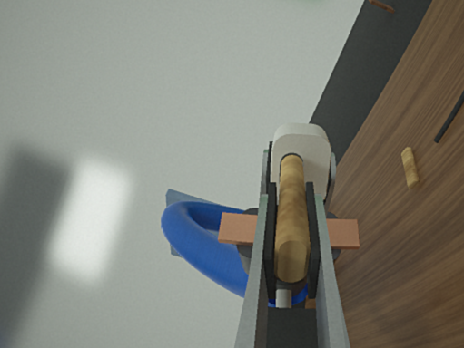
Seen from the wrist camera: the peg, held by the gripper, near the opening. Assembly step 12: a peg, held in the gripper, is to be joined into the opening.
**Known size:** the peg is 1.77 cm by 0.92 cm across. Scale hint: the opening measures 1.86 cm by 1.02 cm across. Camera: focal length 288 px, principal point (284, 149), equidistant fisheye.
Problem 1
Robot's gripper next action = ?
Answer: It's lined up and straight, so slide it straight in.

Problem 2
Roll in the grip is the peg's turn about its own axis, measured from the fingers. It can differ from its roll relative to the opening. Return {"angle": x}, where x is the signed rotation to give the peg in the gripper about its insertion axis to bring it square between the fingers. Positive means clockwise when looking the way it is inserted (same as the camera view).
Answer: {"angle": -4}

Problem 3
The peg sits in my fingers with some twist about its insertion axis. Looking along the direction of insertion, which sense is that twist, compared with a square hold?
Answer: Clockwise

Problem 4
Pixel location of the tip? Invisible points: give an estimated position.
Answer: (291, 173)

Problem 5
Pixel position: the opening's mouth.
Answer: (291, 172)

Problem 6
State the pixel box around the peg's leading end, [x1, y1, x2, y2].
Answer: [282, 156, 300, 188]

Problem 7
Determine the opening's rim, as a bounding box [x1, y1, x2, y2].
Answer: [279, 152, 303, 191]

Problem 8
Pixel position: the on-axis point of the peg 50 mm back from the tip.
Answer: (291, 248)

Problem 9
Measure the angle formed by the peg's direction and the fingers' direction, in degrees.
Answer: 11°

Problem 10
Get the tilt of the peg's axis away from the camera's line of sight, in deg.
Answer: 25°

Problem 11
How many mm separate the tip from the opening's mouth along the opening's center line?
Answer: 0.2 mm

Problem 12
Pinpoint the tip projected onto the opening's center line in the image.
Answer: (291, 172)

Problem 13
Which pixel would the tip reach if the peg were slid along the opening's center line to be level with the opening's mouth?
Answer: (291, 172)

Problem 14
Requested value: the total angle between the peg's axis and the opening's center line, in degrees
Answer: 0°
